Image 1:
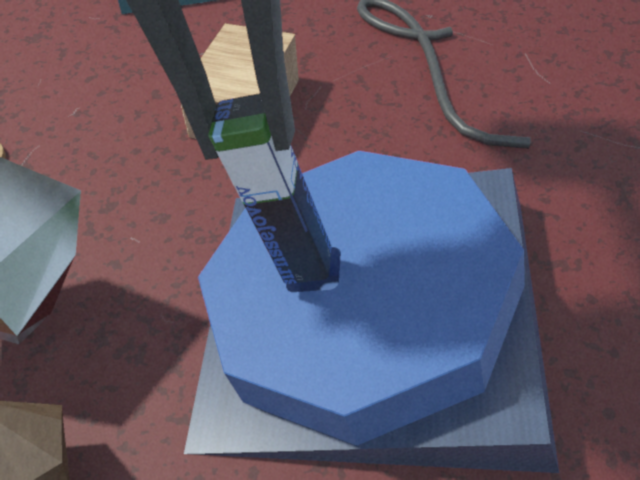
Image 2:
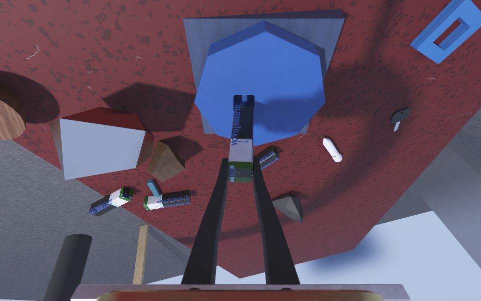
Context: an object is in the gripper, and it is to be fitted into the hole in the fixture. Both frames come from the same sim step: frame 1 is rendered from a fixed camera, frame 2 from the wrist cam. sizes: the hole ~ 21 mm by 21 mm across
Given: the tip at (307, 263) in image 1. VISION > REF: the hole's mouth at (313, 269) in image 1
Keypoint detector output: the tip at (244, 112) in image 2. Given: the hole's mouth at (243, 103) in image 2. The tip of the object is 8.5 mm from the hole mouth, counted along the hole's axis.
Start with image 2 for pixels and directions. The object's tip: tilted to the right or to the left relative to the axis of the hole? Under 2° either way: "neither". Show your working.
Tip at (244, 112)
50 mm back along its center line: (241, 151)
If it were straight, that would be at (244, 152)
The difference has a component of 3.1 px to the left
At about 1.23 px/mm, that's 3.1 / 1.23 = 2.5 mm
Its tail end leans asin(2.5 / 50) = 3° that way, so its tip points to the right
Answer: right
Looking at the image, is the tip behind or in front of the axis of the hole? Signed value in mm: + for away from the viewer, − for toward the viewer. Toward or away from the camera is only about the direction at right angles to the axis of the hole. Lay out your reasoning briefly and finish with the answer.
Image 2: tip at (244, 112), hole at (243, 103)
Image 1: tip at (307, 263), hole at (313, 269)
Let g be the gap along the axis, d the offset away from image 2's camera, and s the offset to the right in image 2
s ≈ -0.1 mm
In image 2 it looks 8.2 mm out along the axis: 0.6 g + 0.8 d = 8.2
In image 1 it looks 2.7 mm out along the axis: 0.65 g - 0.72 d - 0.25 s = 2.7
Solving: g = 8.4 mm, d = 3.9 mm
Answer: 3.9
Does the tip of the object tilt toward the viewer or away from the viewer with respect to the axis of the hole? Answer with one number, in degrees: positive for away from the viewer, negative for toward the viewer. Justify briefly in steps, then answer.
Tip at (244, 112)
50 mm back along its center line: (241, 151)
If it were straight, that would be at (244, 152)
The difference has a component of 0.7 px toward the viewer
At about 0.79 px/mm, that's 0.7 / 0.79 = 0.9 mm
Its tail end leans asin(0.9 / 50) = 1° that way, so its tip points away from the viewer
Answer: 1
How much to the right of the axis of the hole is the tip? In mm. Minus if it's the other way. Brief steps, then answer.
Tip at (244, 112), hole at (243, 103)
Gap along the axis ≈ 8.5 mm
Pushed straight in, it lands at (243, 107)
Its miss has a component of 0.1 px to the left
Scale that way ≈ 1.01 px/mm
Offset = 0.1 / 1.01 = 0.1 mm
Answer: -0.1
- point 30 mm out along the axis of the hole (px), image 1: (294, 218)
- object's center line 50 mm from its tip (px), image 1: (264, 169)
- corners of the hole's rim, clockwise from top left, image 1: (290, 250), (341, 246), (338, 289), (285, 293)
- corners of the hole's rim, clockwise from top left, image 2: (232, 94), (255, 94), (254, 112), (233, 112)
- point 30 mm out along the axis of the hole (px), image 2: (244, 124)
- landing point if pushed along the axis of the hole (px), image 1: (312, 277)
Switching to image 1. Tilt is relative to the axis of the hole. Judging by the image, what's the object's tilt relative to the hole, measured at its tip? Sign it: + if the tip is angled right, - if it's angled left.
2°
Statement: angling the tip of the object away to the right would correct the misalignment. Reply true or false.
false
